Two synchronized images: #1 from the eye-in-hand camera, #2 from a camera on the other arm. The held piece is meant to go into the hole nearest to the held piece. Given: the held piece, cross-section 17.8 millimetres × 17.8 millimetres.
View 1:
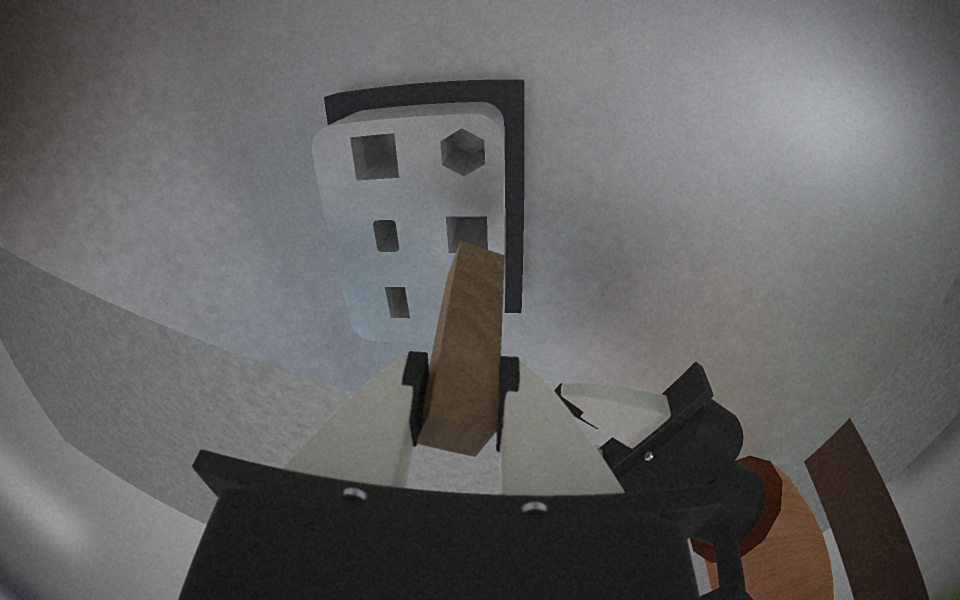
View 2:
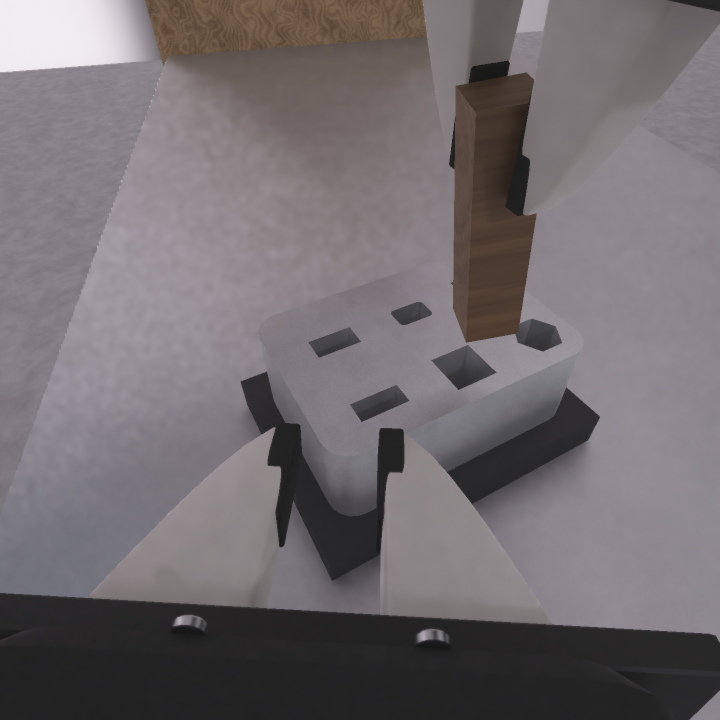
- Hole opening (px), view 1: (467, 235)
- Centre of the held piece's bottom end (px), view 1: (475, 265)
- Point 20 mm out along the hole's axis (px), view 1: (462, 256)
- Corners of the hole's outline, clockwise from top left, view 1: (445, 216), (487, 216), (488, 252), (448, 252)
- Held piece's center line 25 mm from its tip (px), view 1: (469, 308)
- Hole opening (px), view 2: (463, 366)
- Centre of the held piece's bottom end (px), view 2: (484, 320)
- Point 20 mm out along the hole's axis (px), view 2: (470, 328)
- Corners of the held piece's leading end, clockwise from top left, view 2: (452, 308), (501, 299), (518, 333), (466, 342)
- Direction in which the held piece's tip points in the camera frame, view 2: [0.13, 0.66, 0.74]
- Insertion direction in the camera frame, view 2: [0.03, 0.71, 0.71]
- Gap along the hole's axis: 28.2 mm
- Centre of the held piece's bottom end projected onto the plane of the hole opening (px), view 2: (473, 375)
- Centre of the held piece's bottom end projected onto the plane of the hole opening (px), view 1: (480, 234)

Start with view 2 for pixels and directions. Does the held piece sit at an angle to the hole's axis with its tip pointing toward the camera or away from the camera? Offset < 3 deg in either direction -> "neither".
Away

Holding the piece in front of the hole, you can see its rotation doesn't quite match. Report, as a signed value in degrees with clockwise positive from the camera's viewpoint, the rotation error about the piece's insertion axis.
+21 degrees

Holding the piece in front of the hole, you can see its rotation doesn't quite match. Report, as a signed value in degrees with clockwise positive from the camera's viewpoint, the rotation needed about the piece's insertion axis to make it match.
-21 degrees

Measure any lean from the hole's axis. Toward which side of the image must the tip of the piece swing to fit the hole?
Left

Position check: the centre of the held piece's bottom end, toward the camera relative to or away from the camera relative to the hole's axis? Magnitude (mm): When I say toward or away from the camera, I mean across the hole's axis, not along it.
4.0 mm toward

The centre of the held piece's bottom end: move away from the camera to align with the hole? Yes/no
Yes

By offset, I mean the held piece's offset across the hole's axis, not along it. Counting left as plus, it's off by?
-4.3 mm

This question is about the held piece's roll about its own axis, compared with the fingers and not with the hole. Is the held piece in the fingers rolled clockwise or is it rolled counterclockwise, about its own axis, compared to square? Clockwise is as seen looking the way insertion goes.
Clockwise

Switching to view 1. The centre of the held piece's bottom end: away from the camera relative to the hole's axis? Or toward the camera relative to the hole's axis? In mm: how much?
1.5 mm toward
